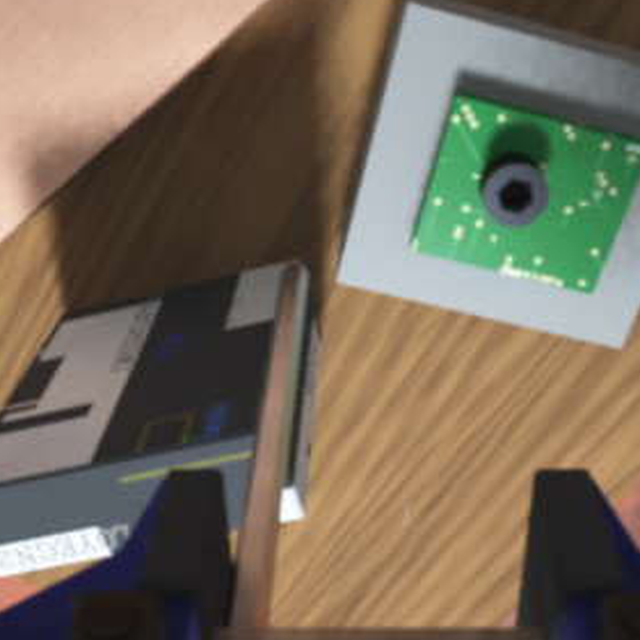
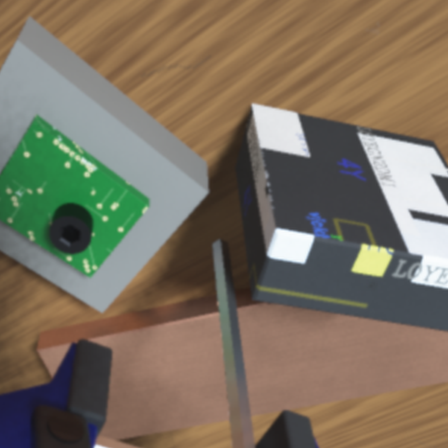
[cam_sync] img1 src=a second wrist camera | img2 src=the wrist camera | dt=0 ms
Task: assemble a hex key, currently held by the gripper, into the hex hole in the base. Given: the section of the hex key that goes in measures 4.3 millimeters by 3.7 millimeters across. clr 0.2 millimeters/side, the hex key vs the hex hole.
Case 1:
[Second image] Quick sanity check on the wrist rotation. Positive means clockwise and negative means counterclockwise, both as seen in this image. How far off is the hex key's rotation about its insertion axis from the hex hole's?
-14.2°
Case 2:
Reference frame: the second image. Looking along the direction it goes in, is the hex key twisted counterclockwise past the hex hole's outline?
Yes.
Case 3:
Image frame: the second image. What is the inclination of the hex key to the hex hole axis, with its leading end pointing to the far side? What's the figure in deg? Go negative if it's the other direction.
2.5
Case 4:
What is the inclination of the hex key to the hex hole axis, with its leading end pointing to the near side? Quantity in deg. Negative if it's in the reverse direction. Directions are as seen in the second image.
-2.5
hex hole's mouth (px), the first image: x=515, y=196
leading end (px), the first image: x=294, y=273
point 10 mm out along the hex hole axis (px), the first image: x=524, y=220
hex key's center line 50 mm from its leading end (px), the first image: x=267, y=467
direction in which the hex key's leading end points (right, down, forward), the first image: [0.00, -0.55, 0.84]
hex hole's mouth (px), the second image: x=70, y=235
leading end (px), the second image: x=220, y=246
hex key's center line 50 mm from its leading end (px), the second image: x=236, y=382
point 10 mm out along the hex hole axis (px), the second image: x=65, y=259
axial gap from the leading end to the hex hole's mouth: 0.2 mm
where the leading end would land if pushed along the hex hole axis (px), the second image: x=220, y=246
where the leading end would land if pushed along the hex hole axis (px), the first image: x=295, y=272
